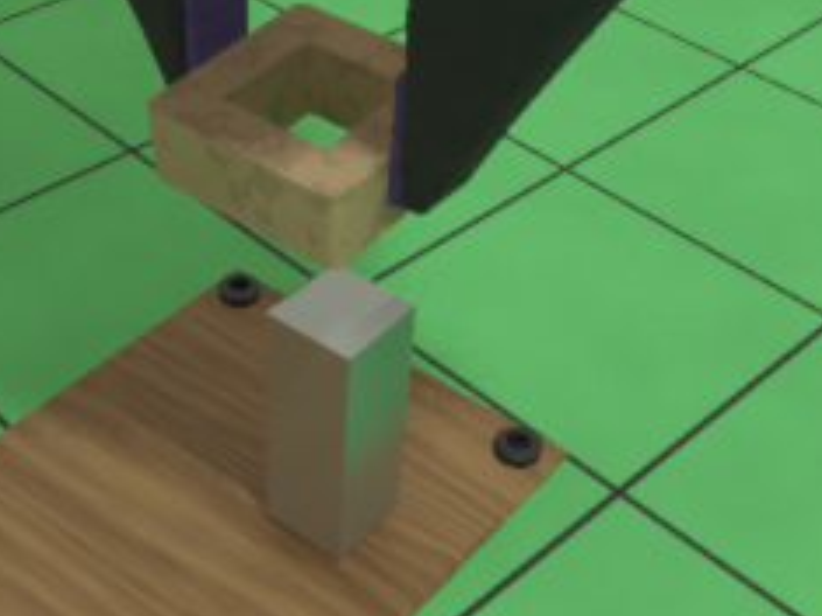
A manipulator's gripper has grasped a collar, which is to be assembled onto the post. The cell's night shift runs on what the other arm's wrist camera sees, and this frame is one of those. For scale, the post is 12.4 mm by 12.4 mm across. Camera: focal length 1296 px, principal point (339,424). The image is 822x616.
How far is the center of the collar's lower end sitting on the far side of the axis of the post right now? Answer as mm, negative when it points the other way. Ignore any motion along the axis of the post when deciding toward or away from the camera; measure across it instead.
-0.4
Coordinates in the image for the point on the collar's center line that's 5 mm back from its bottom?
(317,125)
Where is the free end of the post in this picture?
(341,296)
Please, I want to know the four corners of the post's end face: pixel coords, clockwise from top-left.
(287,298), (336,262), (395,294), (347,332)
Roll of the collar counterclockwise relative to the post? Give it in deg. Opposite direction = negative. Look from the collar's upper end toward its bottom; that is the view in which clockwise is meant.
1
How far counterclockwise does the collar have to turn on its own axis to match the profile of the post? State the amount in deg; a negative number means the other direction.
-1
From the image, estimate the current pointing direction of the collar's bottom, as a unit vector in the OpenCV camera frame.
[0.01, 0.66, 0.75]
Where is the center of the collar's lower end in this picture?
(318,165)
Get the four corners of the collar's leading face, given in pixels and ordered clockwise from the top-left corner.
(151,178), (302,72), (481,153), (336,276)
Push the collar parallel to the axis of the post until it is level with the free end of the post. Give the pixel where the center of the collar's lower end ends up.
(315,298)
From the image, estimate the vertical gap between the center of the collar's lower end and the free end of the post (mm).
17.8
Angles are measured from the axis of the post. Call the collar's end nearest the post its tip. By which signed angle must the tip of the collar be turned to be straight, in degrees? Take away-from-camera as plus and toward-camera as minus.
-3°
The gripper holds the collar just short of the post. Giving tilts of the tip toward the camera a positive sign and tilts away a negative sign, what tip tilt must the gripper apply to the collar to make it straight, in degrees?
+3°
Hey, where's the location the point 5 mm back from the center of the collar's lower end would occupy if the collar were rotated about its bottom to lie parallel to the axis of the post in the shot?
(318,123)
